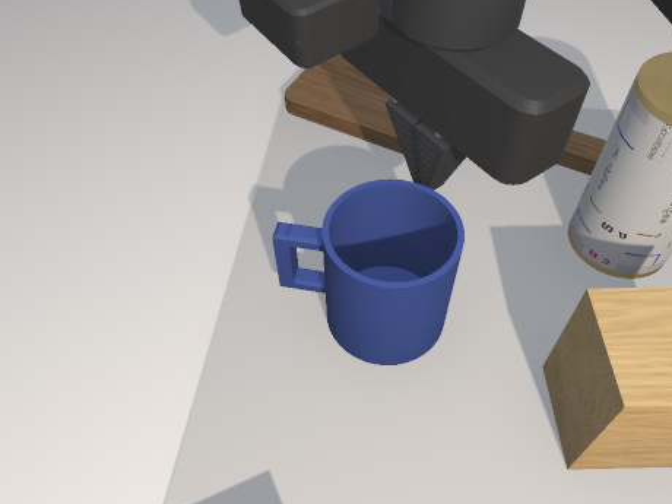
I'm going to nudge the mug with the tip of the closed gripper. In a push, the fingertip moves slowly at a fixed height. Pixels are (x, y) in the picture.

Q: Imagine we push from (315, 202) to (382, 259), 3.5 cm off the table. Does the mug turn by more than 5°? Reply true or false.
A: true
